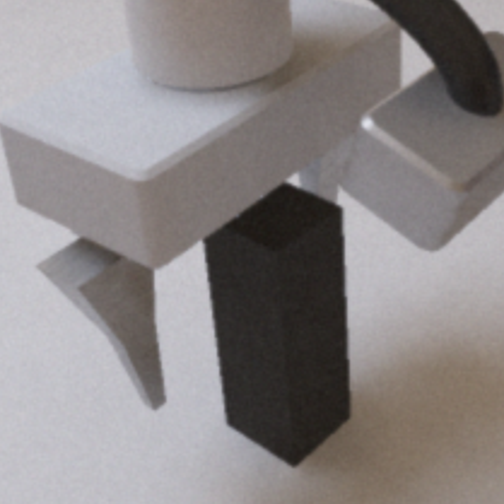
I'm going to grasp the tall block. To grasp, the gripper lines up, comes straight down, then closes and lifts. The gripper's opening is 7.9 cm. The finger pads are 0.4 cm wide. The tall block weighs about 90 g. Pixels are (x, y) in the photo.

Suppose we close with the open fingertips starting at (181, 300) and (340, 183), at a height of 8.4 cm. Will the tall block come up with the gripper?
Yes.
